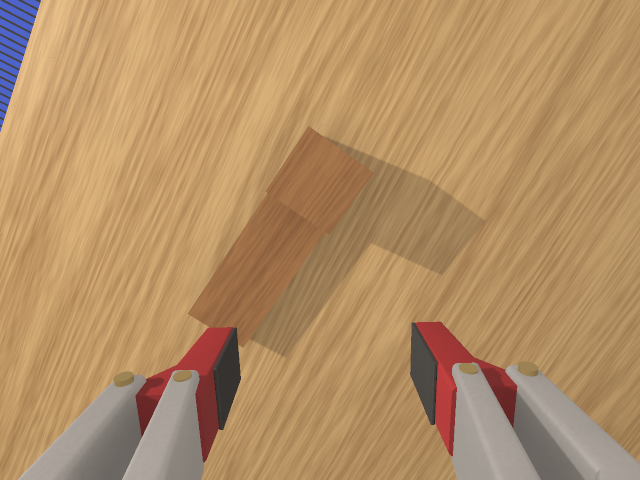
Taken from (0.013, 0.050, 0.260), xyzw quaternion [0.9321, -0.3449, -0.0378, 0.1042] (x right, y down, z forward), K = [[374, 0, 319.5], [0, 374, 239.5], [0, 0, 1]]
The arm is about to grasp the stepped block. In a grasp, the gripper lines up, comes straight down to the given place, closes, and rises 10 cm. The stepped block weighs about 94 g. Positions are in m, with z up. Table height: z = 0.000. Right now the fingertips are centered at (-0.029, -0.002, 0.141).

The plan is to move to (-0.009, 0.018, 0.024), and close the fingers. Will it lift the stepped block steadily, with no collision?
No

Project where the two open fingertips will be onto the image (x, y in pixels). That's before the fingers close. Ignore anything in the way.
(279, 219) and (372, 216)

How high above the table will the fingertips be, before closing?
0.024 m
